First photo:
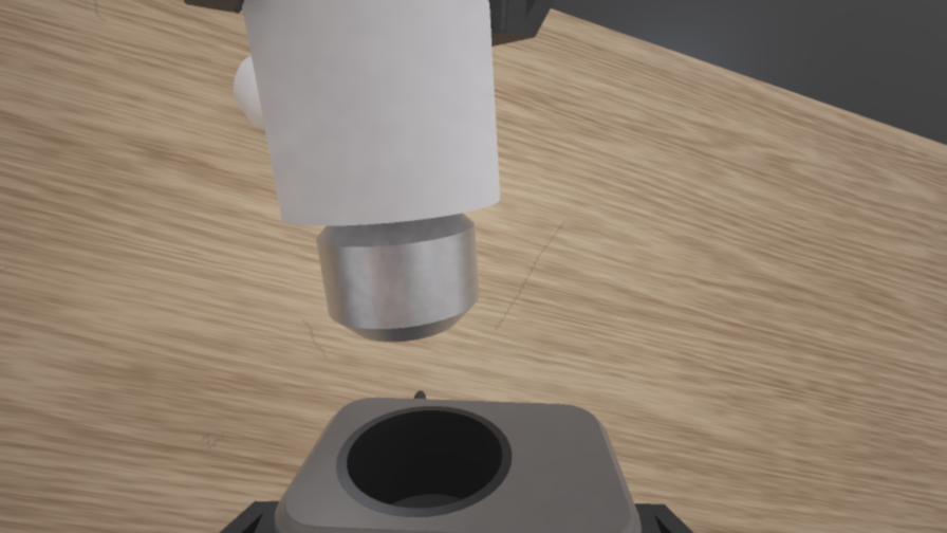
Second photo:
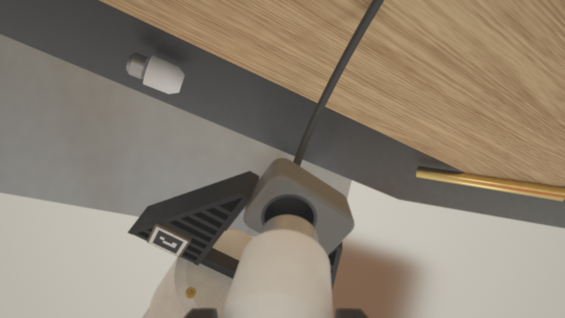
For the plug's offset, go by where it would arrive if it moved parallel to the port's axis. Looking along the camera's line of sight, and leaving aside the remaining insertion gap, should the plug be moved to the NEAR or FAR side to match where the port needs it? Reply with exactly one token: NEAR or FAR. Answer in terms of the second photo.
FAR
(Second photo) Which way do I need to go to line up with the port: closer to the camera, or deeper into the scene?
Deeper into the scene.
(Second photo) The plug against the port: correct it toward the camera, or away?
away
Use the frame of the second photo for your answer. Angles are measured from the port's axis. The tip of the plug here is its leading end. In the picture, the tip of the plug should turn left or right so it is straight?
left
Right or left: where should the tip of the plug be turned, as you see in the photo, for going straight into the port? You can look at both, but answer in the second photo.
left
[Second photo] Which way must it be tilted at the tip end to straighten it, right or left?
left
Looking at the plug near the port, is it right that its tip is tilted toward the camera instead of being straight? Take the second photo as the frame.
No
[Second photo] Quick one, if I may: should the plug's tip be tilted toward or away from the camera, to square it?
Toward
